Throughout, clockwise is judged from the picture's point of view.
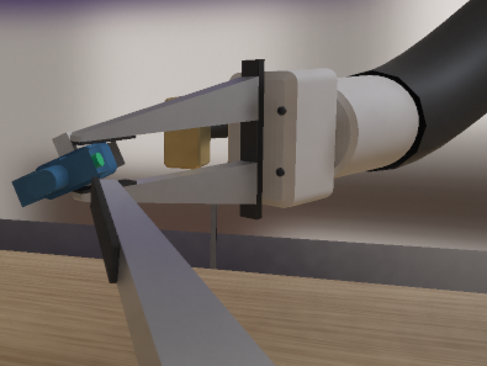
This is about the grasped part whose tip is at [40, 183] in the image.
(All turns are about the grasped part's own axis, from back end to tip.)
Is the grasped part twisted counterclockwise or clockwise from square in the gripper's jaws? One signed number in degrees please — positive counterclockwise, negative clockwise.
23
